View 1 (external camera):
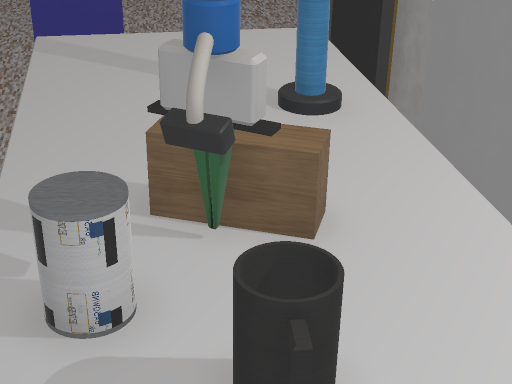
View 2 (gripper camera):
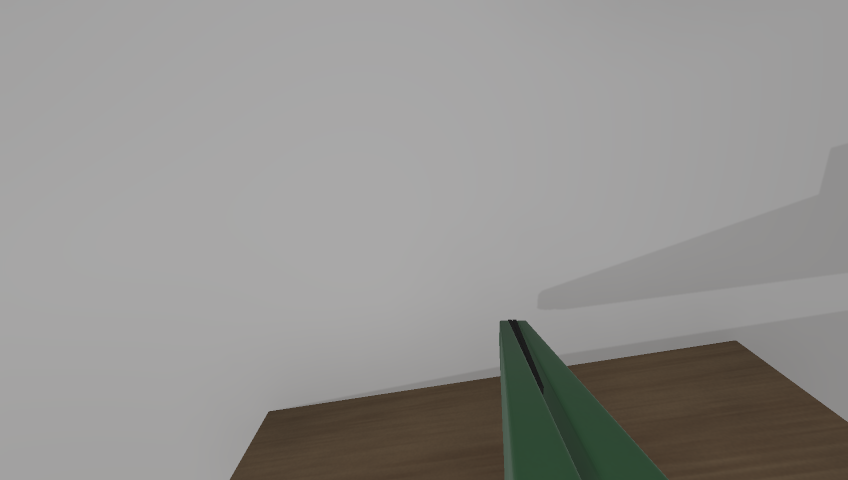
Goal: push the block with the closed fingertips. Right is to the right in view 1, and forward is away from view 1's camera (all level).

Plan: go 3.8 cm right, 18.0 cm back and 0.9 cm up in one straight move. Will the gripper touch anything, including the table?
Yes
